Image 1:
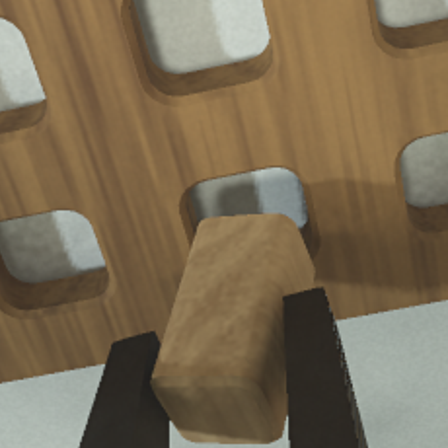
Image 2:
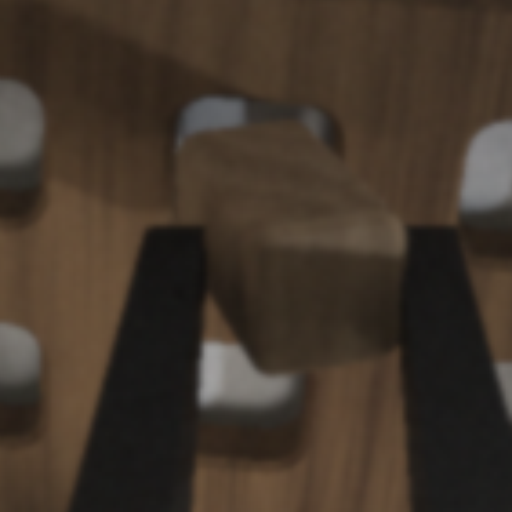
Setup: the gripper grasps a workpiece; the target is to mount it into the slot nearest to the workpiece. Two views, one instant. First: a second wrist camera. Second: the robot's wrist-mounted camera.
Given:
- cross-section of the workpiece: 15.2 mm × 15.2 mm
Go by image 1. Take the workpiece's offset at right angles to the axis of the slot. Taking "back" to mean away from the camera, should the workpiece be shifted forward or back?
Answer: forward
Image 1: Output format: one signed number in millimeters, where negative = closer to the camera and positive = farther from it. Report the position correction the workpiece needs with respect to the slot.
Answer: -1
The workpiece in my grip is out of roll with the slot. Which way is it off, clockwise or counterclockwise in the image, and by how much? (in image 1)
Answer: Counterclockwise, by 5.4°.
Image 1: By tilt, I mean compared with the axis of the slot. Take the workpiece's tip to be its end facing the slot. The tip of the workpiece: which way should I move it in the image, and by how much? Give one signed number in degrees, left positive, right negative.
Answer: 15.0°
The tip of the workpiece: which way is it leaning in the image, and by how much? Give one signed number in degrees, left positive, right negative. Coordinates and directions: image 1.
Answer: -15.0°
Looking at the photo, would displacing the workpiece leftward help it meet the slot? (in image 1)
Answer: Yes
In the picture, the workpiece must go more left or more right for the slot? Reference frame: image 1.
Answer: More left
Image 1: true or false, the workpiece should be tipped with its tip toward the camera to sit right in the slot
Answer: false
